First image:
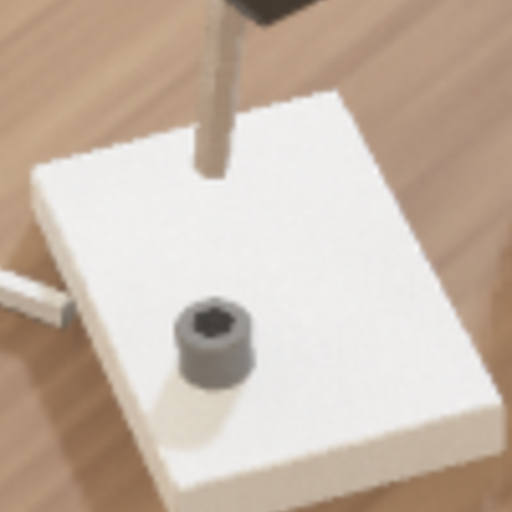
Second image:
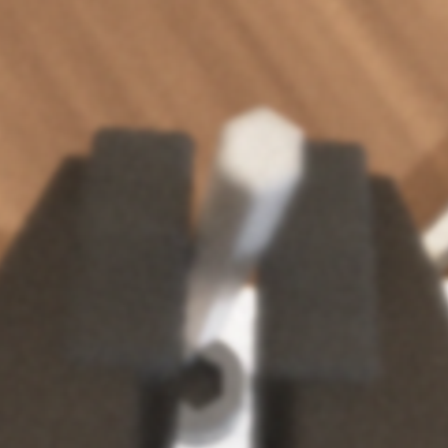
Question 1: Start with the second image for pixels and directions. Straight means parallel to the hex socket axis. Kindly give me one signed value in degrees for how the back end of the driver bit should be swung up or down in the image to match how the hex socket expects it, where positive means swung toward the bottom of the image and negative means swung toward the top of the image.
-8°
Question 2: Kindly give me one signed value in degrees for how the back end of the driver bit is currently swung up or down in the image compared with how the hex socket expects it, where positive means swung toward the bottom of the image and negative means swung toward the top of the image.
+8°
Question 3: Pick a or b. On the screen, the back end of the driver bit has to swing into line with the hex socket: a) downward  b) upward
b
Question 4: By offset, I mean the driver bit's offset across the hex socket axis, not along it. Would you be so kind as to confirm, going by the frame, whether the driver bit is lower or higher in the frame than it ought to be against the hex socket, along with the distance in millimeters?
Lower, 0.9 mm
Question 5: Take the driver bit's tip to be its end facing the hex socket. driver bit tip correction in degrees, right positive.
2
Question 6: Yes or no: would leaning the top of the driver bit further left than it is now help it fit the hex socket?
yes
